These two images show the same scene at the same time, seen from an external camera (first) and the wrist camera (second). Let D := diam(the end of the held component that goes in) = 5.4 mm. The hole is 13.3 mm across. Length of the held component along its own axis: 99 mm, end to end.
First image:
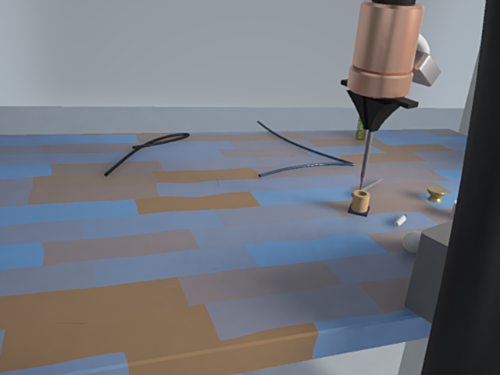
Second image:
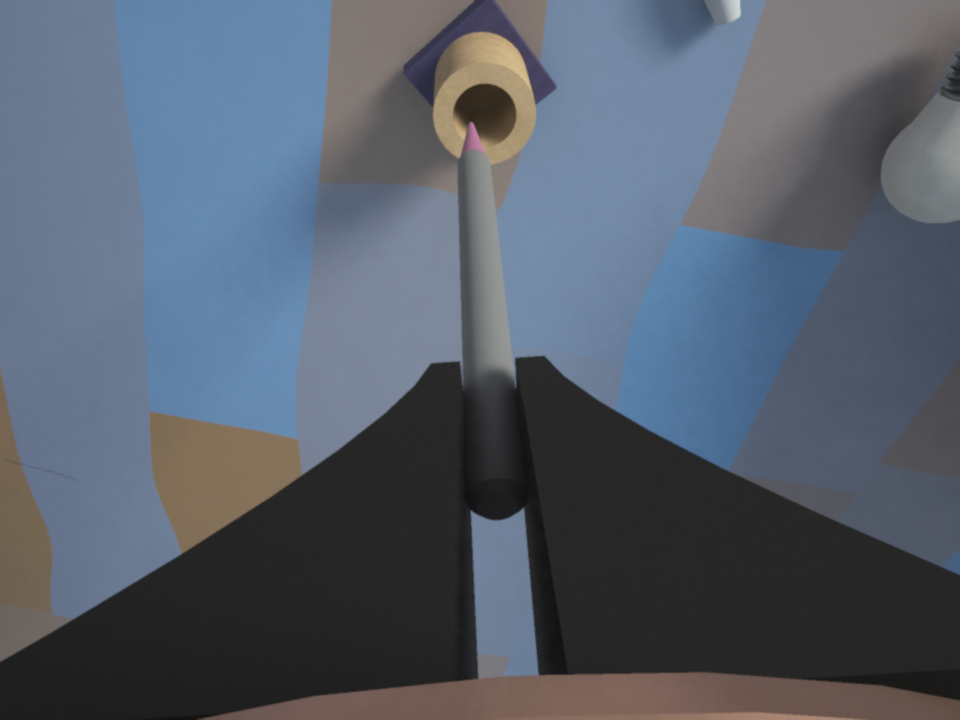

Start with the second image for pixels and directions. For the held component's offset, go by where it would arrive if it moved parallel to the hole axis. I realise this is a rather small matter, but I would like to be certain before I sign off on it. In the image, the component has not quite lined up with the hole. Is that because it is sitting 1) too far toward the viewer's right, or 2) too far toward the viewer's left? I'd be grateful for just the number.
2
